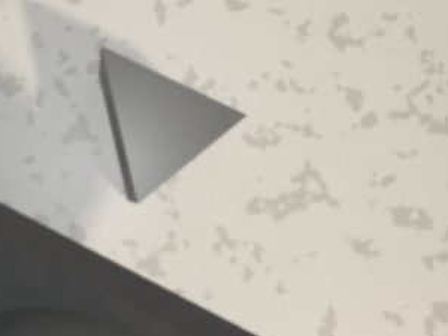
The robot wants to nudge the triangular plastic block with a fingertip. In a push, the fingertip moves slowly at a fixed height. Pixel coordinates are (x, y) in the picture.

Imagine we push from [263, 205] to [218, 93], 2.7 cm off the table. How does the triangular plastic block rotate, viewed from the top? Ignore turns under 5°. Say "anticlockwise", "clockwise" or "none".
anticlockwise

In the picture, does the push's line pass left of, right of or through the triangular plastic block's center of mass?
Right of it

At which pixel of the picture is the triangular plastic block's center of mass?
[153, 128]

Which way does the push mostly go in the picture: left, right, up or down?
up
